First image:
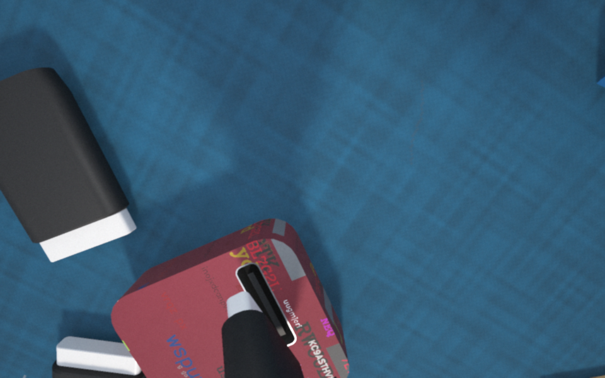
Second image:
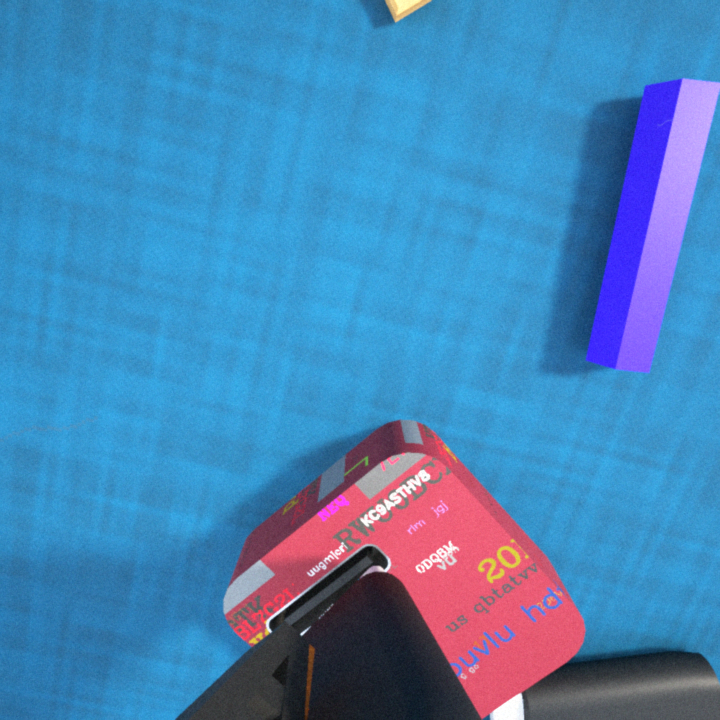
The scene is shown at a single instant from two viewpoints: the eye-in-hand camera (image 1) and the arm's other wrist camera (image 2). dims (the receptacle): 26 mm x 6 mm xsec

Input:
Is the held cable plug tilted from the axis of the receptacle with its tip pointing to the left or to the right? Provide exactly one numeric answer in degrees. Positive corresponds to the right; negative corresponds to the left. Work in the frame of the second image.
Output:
-5
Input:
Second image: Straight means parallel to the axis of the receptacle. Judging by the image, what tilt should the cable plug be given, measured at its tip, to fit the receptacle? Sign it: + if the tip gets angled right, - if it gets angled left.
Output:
5°
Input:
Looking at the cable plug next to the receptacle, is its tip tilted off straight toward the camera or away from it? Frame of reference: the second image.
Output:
Its tip is tilted off away from the camera.
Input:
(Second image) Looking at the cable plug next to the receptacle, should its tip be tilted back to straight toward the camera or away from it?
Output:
Its tip should be tilted back toward the camera.
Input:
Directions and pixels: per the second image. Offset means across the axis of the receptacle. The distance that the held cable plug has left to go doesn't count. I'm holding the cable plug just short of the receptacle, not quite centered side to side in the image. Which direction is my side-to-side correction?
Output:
Leftward.
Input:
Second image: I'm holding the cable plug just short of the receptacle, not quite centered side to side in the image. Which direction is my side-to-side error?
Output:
Rightward.
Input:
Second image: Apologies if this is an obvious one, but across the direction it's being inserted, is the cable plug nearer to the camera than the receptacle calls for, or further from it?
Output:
further
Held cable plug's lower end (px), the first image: x=259, y=326
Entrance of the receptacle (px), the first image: x=266, y=306
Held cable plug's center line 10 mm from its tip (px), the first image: x=266, y=361
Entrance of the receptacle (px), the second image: x=327, y=594
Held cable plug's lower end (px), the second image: x=331, y=628
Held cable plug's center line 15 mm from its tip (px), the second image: x=338, y=675
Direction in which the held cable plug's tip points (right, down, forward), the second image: [-0.12, 0.07, 0.99]
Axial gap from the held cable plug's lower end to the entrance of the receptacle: 7 mm
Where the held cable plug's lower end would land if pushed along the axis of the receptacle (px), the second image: x=333, y=598
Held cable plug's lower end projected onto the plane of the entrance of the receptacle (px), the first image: x=262, y=309
